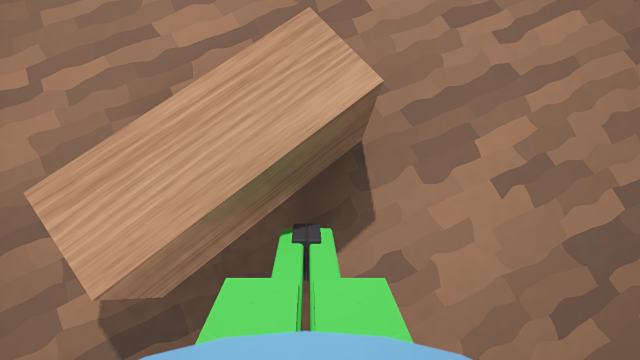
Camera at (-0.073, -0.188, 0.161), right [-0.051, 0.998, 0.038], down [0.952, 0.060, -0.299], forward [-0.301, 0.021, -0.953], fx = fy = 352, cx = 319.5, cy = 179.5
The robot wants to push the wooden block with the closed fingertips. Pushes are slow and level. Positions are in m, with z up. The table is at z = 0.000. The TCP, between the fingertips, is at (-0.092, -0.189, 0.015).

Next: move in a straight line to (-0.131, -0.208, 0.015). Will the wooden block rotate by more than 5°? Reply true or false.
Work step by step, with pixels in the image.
The push goes from (306, 242) to (270, 152).
In the image, it goes mostly up.
The center of mass is at (232, 160). Projected to the push's height, it's at (236, 168).
The push's line passes right of the center of mass.
Pushing up, right of the center of mass, turns it counterclockwise.
Answer: true

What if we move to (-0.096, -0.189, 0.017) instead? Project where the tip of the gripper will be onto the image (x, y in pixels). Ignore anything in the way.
(307, 232)

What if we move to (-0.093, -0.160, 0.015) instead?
(377, 243)
